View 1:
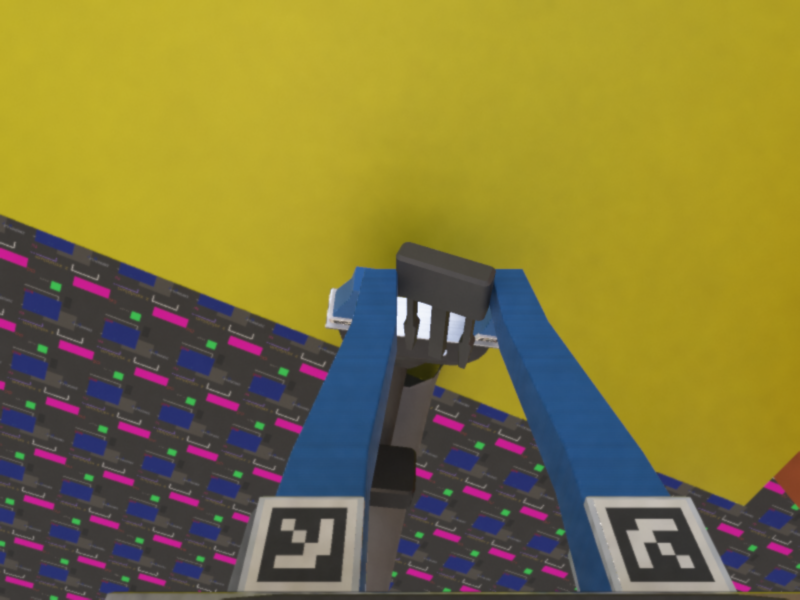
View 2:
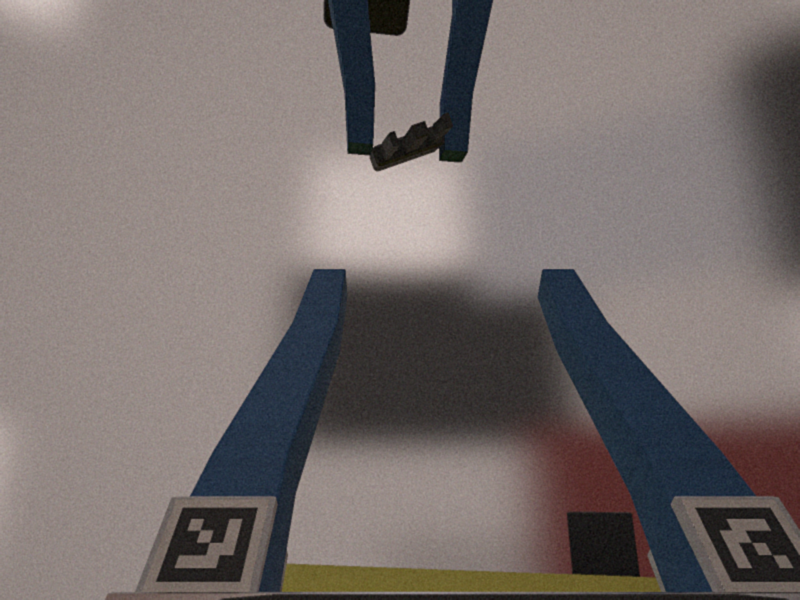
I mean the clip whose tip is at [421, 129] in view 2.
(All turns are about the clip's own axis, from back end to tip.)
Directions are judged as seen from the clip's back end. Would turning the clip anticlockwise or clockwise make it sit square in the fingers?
Anticlockwise
